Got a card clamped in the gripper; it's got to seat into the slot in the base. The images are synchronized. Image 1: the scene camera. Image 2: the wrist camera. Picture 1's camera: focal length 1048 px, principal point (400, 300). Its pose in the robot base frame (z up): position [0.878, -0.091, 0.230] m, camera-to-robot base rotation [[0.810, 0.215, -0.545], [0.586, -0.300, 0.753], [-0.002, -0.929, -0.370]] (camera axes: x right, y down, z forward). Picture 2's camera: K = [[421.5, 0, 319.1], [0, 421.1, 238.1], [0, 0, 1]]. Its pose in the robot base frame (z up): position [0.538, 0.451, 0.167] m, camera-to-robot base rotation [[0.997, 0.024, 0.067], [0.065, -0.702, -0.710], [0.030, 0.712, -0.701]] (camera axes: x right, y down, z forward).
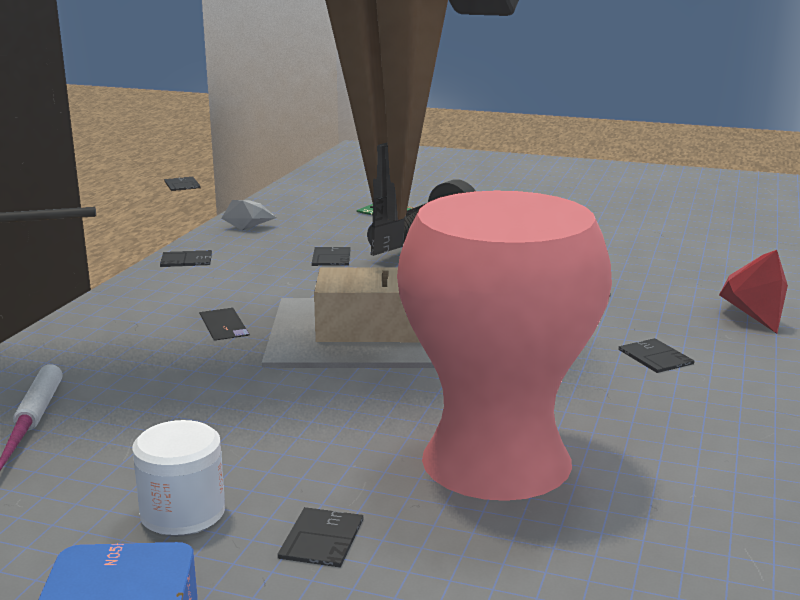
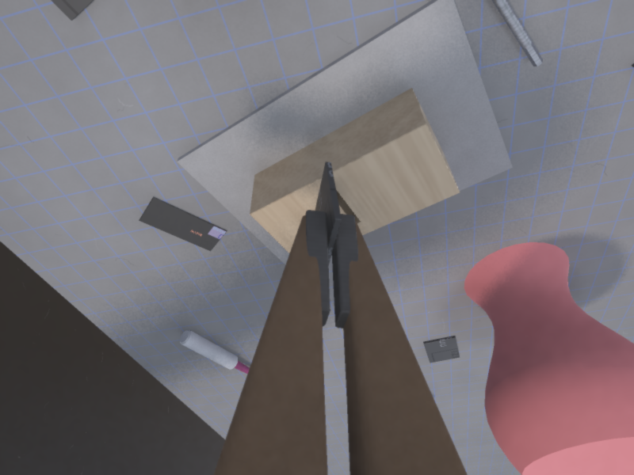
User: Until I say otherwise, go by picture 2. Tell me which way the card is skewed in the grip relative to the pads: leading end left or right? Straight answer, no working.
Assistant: left
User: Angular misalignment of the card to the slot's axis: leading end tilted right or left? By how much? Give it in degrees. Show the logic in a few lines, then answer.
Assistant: Leading end at (322, 188)
30 mm back along its center line: (330, 242)
If it were straight, that would be at (325, 244)
The difference has a component of 5.0 px right
At about 3.02 px/mm, that's 5.0 / 3.02 = 1.7 mm
Its back end leans asin(1.7 / 30) = 3° that way, so its leading end points left
=> 3° left
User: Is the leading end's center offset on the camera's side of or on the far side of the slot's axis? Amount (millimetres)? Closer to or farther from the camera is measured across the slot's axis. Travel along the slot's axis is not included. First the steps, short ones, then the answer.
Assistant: Picture 2: leading end at (322, 188), slot at (343, 205)
Picture 1: leading end at (386, 251), slot at (384, 278)
Let g be the gap along the axis, d the offset away from picture 2's camera, and s the offset to the right in picture 2
s ≈ -8.0 mm
In picture 2 it looks -7.6 mm out along the axis: 0.66 g + 0.75 d + 0.03 s = -7.6
In picture 1 it looks 15.3 mm out along the axis: 0.94 g - 0.31 d - 0.16 s = 15.3
Solving: g = 9.1 mm, d = -17.8 mm
=> 17.8 mm to the camera's side
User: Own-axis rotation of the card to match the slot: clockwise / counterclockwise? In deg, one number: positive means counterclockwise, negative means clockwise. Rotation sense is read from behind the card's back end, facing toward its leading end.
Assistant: 42
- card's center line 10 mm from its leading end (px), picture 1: (387, 233)
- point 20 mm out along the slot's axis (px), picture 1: (384, 243)
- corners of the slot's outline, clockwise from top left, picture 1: (382, 270), (388, 270), (387, 286), (381, 286)
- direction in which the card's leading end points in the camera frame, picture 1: [-0.06, 0.93, 0.37]
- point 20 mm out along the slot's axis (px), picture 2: (347, 239)
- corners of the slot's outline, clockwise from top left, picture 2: (325, 187), (332, 184), (360, 222), (354, 224)
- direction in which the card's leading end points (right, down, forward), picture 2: [-0.08, -0.69, 0.72]
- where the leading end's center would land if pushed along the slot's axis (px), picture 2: (321, 173)
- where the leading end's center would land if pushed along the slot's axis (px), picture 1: (387, 266)
